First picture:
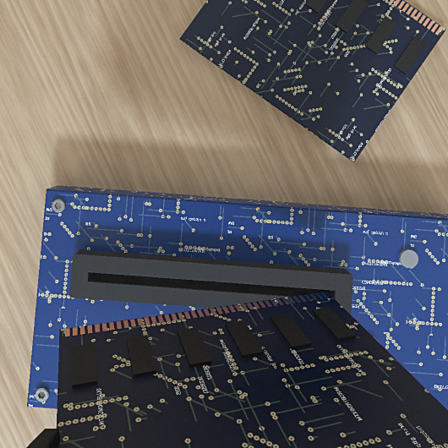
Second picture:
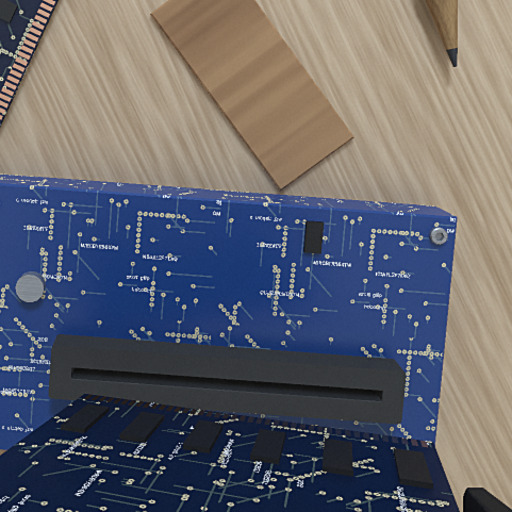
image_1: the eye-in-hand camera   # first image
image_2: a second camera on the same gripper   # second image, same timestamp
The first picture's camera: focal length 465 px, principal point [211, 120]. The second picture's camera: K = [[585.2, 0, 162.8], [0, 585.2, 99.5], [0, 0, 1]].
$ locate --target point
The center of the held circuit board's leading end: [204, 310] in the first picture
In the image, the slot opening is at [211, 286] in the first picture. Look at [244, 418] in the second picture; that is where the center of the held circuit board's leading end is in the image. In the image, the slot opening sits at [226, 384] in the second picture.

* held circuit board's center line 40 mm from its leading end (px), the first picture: [253, 409]
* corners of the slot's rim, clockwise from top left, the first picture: [90, 272], [333, 290], [332, 299], [89, 281]
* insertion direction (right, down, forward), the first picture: [0.00, 0.04, 1.00]
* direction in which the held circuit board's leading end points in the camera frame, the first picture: [-0.29, -0.17, 0.94]
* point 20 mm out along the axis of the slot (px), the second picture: [235, 429]
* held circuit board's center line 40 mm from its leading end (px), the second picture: [208, 496]
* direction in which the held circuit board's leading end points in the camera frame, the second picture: [0.29, 0.17, 0.94]
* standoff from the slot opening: 18.7 mm
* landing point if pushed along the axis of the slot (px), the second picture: [234, 378]
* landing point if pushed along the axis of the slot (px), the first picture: [205, 291]
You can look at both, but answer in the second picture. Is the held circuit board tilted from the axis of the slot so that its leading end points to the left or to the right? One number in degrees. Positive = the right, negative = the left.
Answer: 14
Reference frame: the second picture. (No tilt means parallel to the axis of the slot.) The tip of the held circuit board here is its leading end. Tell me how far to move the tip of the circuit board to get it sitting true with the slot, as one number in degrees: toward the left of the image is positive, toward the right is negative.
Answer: 14°
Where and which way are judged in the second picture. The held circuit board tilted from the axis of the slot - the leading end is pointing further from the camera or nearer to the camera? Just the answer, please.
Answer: further
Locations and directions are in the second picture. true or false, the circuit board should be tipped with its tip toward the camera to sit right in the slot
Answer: true
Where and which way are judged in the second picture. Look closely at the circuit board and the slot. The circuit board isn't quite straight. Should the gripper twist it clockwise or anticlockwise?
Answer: clockwise
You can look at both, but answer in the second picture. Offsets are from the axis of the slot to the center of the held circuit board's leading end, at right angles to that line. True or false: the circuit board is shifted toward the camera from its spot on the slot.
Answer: True
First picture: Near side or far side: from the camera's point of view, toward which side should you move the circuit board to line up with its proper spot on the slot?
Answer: Near side
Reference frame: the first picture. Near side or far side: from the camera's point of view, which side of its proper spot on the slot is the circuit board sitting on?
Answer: Far side
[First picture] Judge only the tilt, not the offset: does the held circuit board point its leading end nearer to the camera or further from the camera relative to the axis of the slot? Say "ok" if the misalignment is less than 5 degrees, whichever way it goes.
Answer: nearer
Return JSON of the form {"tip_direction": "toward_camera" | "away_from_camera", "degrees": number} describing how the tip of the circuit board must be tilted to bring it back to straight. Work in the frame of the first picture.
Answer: {"tip_direction": "away_from_camera", "degrees": 12}
